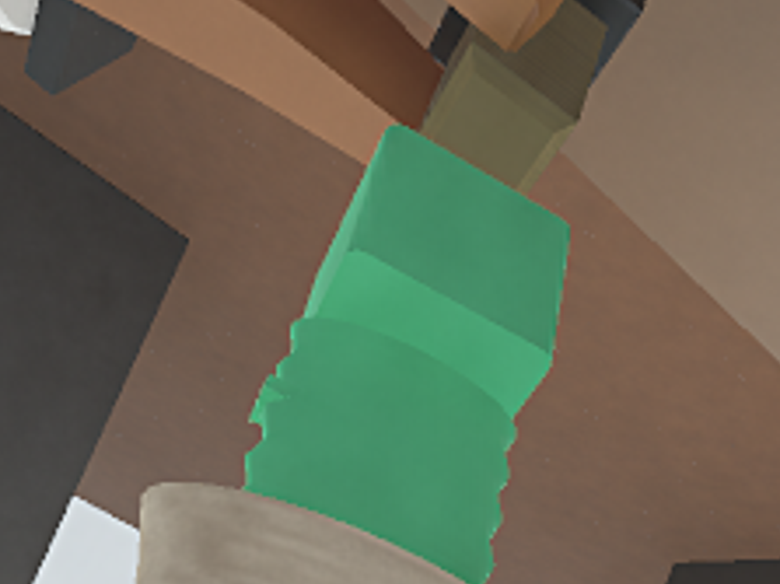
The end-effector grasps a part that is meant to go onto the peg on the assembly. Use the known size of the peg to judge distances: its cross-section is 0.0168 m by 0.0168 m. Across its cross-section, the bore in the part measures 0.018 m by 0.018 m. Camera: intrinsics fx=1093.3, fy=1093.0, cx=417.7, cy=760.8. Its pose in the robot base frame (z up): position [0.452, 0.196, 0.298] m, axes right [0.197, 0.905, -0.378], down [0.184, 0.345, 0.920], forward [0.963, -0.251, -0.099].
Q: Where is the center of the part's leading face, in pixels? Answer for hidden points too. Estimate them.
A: [439, 256]
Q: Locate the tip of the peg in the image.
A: [488, 143]
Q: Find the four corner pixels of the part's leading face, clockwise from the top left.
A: [391, 115], [577, 226], [477, 371], [312, 284]
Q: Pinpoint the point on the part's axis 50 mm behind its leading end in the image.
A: [360, 567]
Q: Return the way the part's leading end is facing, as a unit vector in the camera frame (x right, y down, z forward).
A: [0.16, -0.84, 0.52]
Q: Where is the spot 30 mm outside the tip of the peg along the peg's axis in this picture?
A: [438, 275]
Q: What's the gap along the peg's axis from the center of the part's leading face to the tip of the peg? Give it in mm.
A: 27.8 mm
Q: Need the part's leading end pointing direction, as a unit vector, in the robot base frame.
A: [0.38, -0.27, -0.88]
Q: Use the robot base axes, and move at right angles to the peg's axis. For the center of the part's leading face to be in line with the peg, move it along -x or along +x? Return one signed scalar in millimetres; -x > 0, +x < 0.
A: -1.0
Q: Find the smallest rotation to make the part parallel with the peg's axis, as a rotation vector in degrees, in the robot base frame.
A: [4, -1, 2]
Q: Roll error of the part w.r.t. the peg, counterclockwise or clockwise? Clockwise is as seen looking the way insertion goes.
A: Counterclockwise
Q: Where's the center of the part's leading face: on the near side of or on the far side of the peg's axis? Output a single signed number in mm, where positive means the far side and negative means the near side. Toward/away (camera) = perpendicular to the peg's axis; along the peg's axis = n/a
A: -0.8
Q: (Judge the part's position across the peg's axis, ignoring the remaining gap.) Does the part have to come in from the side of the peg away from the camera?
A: No
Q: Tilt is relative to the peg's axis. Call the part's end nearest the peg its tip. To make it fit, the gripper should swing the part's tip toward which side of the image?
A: Right
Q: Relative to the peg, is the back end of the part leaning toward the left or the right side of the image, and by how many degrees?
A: Toward the right side, 4 degrees
